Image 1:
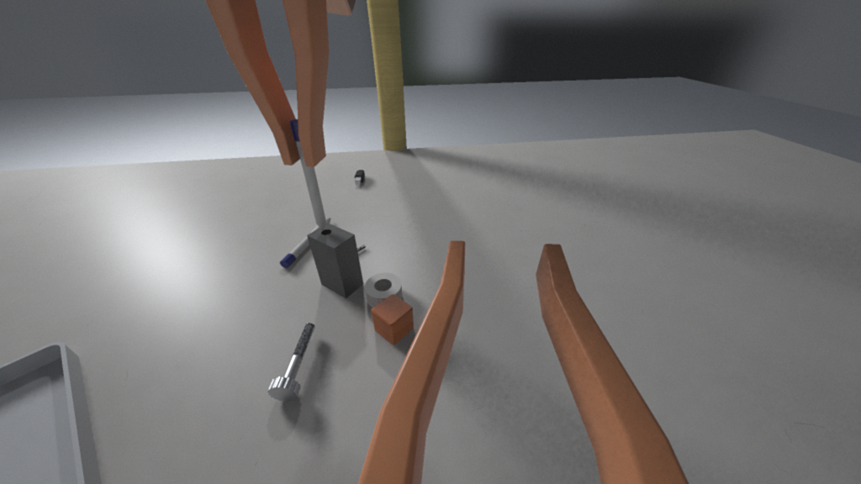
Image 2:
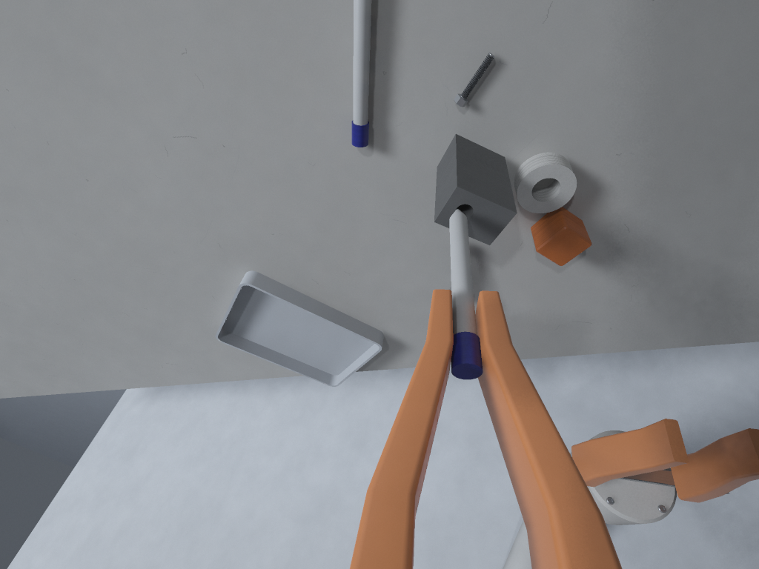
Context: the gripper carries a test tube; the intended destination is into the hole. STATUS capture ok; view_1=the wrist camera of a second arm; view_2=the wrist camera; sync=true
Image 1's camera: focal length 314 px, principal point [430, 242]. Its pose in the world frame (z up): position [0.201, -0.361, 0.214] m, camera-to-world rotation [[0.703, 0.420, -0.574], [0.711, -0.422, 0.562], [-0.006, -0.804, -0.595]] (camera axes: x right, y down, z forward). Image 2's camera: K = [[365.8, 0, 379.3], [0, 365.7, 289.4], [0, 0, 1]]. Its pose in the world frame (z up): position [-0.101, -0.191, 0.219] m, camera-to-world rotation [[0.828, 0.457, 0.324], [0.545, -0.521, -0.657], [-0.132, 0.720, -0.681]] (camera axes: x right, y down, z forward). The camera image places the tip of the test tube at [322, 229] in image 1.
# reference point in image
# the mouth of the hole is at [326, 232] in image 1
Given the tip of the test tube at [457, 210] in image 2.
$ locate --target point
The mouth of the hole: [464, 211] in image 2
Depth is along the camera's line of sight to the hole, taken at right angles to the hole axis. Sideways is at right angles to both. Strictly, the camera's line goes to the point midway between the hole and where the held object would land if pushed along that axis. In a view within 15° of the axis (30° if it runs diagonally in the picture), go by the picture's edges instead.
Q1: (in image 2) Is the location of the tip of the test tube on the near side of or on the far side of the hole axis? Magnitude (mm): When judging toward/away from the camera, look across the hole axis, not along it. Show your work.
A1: Image 2: tip at [457, 210], hole at [464, 211]
Image 1: tip at [322, 229], hole at [326, 232]
Let g be the gap along the axis, d the offset away from image 2's camera, and s the offset to the right in image 2
s ≈ -3.3 mm
In image 2 it looks -0.8 mm out along the axis: 0.57 g + 0.82 d + 0.01 s = -0.8
In image 1 it looks 2.7 mm out along the axis: 0.84 g - 0.49 d - 0.21 s = 2.7
Solving: g = 1.3 mm, d = -1.8 mm
Answer: near side, 1.8 mm
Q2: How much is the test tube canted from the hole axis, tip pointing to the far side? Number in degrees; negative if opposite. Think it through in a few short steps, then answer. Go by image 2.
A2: If it were straight, the test tube would be seen about 34° from end-on
It's seen about 35° from end-on
Its tail end leans 35 - 34 = 1° to the far side, so its tip points to the near side
Answer: -1
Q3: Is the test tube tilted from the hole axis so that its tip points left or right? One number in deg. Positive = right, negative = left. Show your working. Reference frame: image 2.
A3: Tip at [457, 210]
50 mm back along its center line: [461, 281]
If it were straight, that would be at [459, 281]
The difference has a component of 2.4 px right
At about 2.5 px/mm, that's 2.4 / 2.5 = 1.0 mm
Its tail end leans asin(1.0 / 50) = 1° that way, so its tip points left
Answer: -1
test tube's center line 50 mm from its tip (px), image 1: [310, 176]
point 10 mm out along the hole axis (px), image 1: [324, 222]
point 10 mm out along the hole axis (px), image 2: [464, 223]
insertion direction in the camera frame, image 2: [0.13, -0.72, 0.68]
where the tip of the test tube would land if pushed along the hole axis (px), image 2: [457, 209]
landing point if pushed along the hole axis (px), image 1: [323, 230]
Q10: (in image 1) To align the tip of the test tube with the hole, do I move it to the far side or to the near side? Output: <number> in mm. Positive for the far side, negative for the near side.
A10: -2.9
